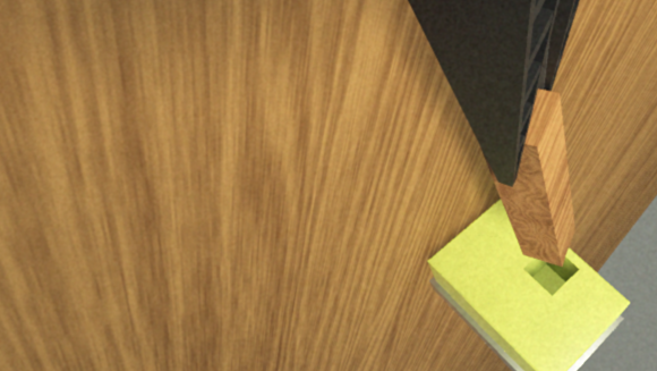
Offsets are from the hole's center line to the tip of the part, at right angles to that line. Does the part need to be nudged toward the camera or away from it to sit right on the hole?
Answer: Away from it

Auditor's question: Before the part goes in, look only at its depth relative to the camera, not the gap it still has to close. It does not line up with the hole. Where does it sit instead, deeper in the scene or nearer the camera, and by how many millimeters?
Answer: Nearer the camera, 2.5 mm

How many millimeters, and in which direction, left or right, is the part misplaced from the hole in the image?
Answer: 3.8 mm, left

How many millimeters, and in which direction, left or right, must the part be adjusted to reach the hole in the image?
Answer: 3.8 mm, right

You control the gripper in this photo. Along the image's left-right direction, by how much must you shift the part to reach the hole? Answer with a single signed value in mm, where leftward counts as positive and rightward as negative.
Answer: -3.8 mm

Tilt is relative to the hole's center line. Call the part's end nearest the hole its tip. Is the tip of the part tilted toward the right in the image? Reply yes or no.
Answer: yes

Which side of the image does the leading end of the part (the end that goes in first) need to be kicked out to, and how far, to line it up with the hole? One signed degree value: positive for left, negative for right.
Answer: 10°

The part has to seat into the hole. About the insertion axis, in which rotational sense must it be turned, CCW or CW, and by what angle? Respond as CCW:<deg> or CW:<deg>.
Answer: CW:24

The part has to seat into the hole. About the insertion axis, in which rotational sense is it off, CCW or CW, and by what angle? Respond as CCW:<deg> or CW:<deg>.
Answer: CCW:24

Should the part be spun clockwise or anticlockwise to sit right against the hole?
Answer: clockwise
